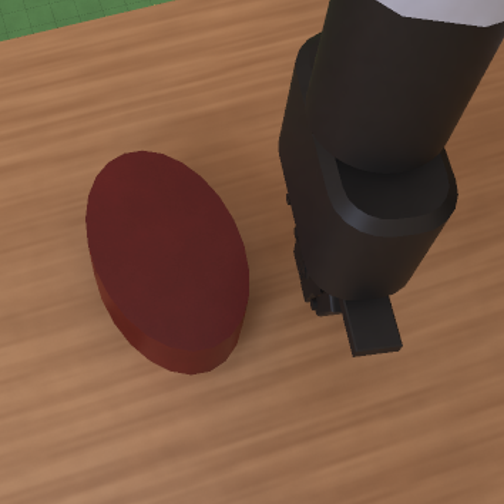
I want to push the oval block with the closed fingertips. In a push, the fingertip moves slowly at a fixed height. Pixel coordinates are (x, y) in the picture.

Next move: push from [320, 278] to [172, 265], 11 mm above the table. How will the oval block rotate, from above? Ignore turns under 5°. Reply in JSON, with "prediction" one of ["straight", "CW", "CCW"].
{"prediction": "straight"}
